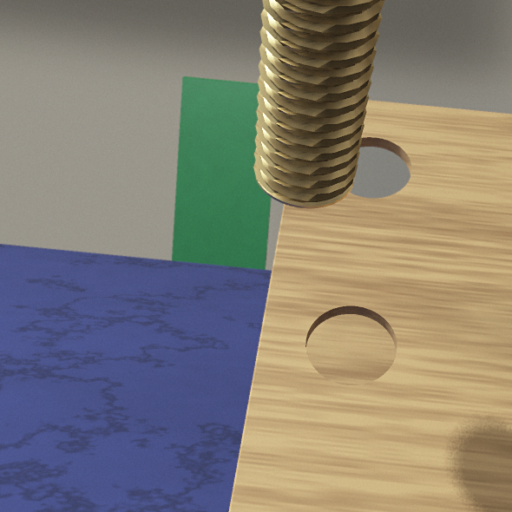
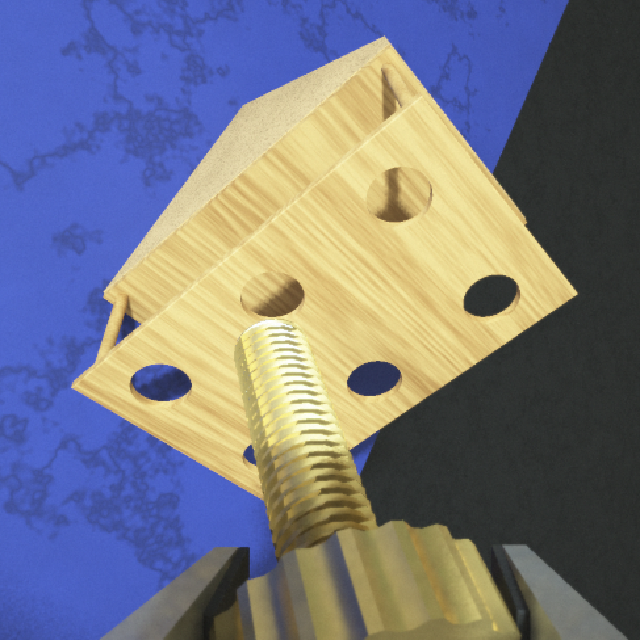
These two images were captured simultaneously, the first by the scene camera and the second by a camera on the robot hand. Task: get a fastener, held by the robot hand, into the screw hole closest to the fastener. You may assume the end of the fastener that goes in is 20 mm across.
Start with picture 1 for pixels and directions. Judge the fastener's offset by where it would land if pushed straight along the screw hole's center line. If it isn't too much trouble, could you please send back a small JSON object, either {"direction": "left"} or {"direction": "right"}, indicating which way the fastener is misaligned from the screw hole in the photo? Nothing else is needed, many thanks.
{"direction": "left"}
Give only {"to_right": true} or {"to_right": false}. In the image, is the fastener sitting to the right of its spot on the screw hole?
{"to_right": false}
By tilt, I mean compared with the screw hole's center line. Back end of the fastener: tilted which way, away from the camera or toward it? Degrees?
Away from the camera, 8°
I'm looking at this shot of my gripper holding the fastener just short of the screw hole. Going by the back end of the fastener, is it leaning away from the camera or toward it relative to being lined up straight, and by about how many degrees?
Away from the camera, 8°
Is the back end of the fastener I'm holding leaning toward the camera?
No.
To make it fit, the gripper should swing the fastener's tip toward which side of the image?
Right
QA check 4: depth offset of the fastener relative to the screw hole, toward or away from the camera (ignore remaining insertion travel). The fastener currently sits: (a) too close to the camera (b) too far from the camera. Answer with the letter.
b
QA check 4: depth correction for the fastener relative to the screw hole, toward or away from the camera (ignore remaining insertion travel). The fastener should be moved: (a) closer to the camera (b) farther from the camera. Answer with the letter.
a
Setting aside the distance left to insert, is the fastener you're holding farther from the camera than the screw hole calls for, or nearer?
Farther
